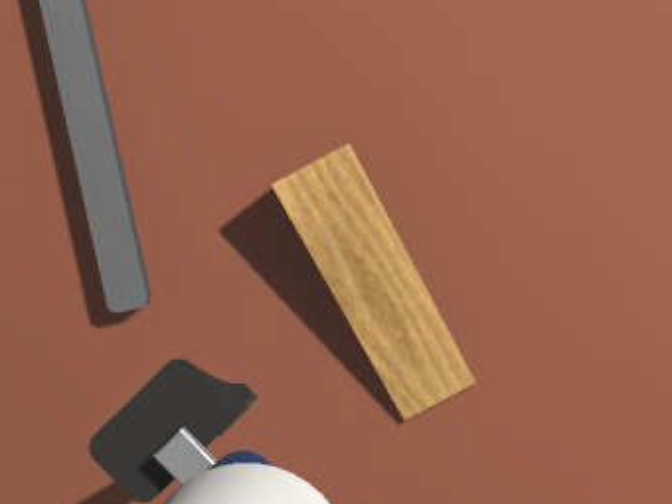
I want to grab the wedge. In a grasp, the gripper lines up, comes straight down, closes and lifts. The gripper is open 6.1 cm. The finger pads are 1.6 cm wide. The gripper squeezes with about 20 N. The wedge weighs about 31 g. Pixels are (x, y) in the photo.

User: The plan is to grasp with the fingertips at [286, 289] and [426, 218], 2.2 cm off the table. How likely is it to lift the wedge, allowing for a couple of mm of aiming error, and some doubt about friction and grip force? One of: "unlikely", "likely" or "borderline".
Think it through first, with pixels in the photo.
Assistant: Way in: clear.
Between the pads: nothing. They close 0.2 cm short of it.
Answer: unlikely
